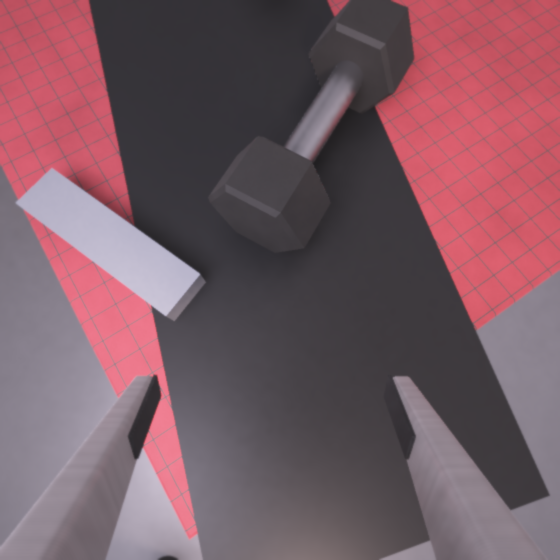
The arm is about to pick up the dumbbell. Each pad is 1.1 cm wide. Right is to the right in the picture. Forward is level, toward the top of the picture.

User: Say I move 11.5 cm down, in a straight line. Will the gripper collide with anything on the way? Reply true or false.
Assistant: true
